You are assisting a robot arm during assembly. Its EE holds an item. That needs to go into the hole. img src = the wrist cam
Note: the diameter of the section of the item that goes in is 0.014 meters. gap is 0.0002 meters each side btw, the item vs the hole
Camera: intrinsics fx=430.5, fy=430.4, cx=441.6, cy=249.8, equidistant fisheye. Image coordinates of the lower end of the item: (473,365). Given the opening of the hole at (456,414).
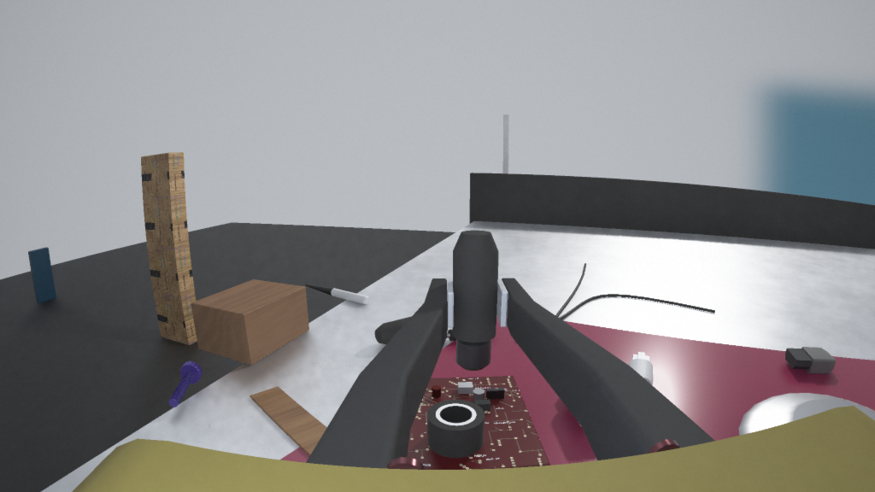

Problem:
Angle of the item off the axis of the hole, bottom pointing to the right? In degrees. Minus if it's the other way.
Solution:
0
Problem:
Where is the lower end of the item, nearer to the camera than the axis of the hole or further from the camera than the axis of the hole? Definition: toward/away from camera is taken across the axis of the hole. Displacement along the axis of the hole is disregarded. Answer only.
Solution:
Nearer
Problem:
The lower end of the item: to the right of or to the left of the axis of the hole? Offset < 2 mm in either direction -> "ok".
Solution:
Right
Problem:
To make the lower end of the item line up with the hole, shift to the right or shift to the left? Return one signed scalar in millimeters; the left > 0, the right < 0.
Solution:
6.6
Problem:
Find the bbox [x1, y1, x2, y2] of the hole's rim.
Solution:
[439, 405, 472, 423]
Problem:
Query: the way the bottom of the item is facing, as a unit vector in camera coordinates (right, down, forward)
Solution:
[0.00, 0.98, 0.20]
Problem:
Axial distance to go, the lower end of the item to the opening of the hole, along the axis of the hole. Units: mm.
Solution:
27.0 mm
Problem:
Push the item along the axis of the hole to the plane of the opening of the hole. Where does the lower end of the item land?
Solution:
(470,420)
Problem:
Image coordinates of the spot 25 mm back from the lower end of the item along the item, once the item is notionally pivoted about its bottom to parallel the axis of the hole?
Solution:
(475,307)
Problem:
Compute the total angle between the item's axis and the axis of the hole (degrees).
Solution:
0
